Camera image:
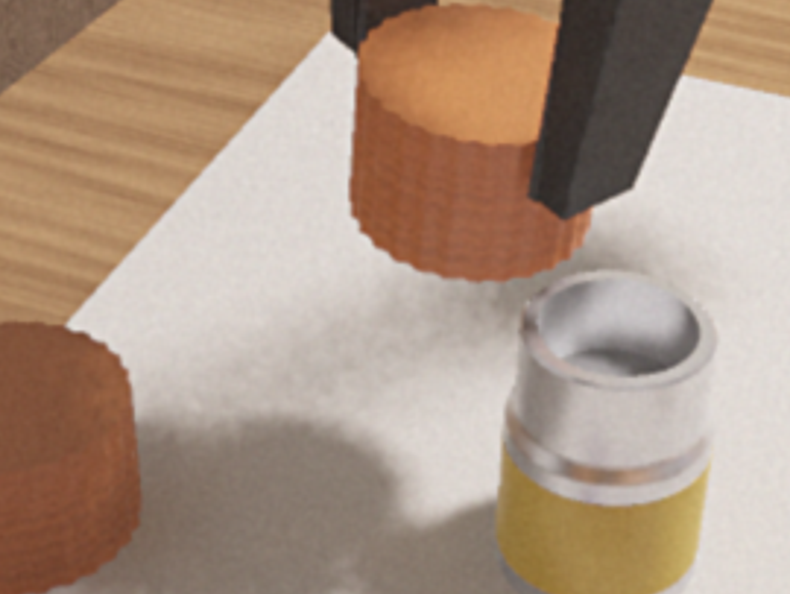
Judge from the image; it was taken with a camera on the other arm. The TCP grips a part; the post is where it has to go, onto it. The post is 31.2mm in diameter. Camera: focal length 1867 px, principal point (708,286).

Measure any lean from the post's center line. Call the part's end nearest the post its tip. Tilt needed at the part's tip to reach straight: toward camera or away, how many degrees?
Toward, 4°
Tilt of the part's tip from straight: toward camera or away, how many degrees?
Away, 4°
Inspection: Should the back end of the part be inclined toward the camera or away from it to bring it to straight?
The back end should be inclined 4° away from the camera.
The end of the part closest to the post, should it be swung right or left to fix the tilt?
It should be swung right.
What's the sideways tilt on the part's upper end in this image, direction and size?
Right, 3°
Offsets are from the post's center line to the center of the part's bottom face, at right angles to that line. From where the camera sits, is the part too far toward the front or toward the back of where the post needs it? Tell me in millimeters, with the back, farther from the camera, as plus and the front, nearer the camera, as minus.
+18.7 mm
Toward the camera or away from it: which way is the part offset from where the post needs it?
Away
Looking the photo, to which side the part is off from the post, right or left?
Left
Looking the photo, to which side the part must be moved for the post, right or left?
Right
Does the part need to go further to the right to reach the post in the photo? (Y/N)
Y
